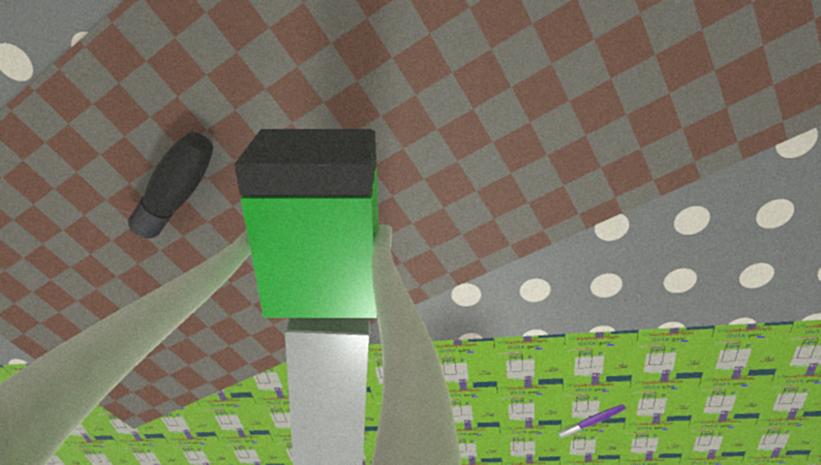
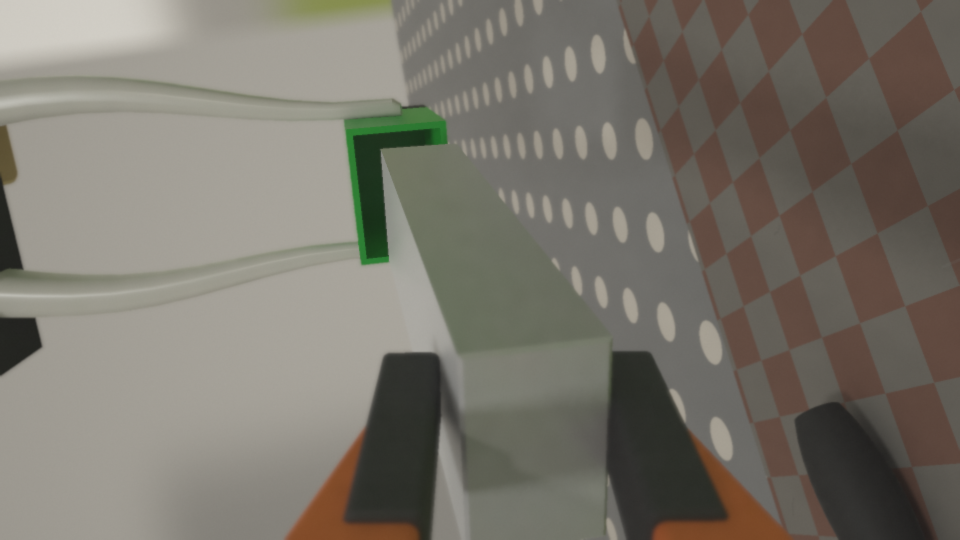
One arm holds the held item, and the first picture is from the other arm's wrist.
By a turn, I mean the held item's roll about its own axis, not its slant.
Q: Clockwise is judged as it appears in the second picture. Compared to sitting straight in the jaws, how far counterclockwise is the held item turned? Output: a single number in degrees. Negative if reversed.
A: 2
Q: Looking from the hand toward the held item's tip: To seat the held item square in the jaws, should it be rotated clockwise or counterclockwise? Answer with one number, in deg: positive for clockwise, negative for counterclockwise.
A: 2
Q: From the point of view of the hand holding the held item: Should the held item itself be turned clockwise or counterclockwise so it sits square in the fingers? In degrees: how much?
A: 2 deg clockwise
